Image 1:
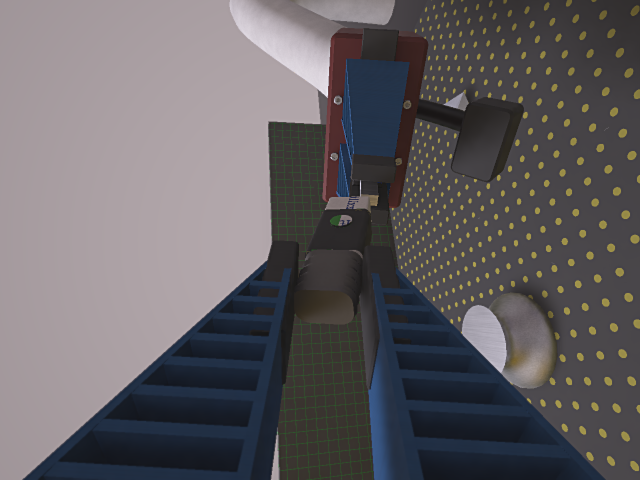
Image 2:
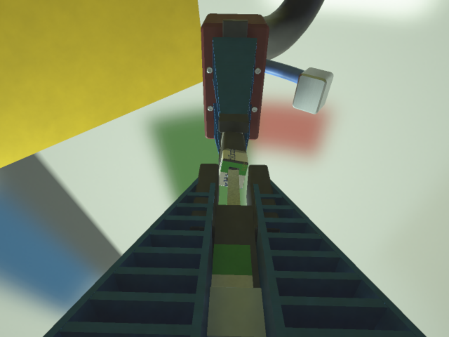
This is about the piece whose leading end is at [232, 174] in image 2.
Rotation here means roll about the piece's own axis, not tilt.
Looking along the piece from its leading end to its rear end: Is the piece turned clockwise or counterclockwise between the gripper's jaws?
Clockwise

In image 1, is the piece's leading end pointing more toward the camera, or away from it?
Away

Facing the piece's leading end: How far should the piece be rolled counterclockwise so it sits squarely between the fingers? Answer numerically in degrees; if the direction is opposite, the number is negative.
10

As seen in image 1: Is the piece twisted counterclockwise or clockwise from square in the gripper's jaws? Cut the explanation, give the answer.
Counterclockwise
